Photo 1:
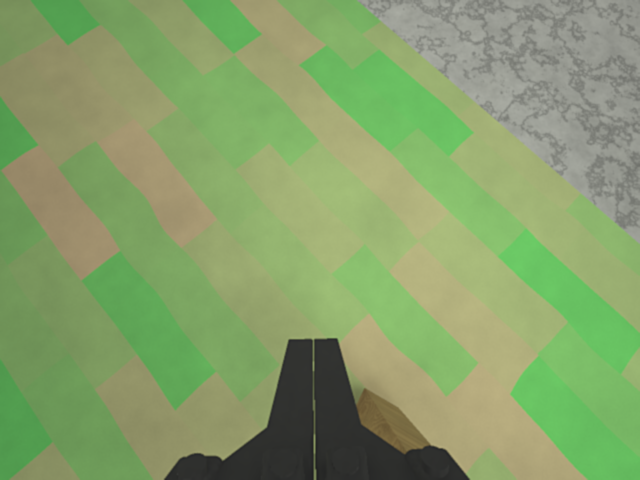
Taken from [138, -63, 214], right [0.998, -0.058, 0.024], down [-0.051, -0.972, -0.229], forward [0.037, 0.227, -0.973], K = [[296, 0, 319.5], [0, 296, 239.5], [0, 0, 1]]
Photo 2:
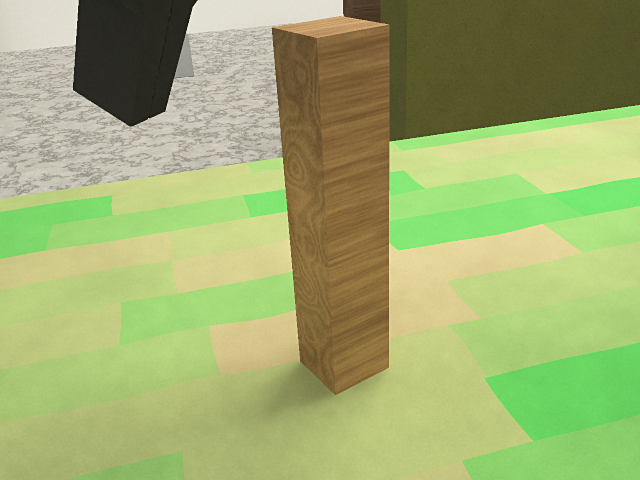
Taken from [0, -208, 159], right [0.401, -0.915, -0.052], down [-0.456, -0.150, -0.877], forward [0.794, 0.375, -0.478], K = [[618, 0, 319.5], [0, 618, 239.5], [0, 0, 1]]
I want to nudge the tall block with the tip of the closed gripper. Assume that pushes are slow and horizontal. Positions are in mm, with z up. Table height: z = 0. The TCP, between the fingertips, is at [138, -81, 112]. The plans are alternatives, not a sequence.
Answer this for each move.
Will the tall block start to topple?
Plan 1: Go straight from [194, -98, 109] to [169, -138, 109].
Yes
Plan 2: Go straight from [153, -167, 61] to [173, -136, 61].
Yes
